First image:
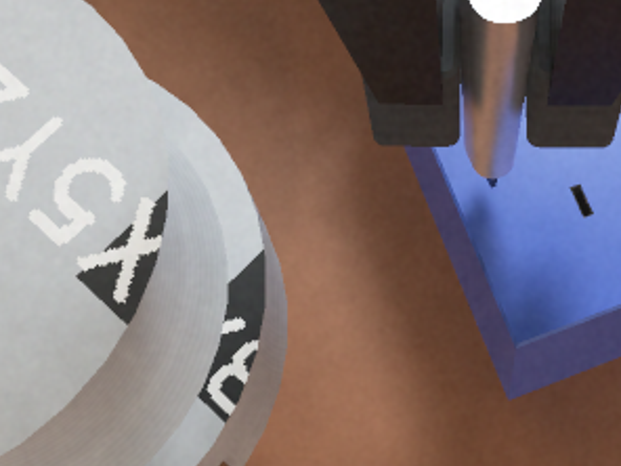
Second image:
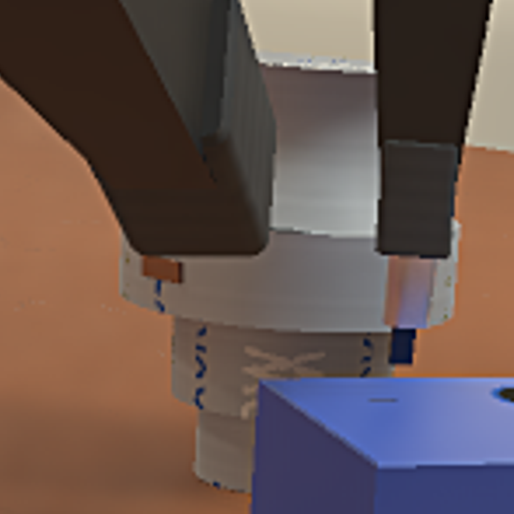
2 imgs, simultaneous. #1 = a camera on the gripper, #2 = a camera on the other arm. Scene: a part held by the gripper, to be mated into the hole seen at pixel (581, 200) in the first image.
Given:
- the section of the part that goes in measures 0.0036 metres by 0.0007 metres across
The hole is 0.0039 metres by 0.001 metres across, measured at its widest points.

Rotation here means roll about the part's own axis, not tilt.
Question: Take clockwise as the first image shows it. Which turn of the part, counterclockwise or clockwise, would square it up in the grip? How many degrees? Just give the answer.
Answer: Clockwise, 23 degrees
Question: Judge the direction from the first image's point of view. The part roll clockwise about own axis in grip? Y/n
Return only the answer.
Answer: No
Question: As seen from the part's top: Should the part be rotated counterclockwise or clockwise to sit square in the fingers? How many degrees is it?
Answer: Clockwise, 23 degrees
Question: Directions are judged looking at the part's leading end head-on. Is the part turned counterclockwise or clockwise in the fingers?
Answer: Clockwise
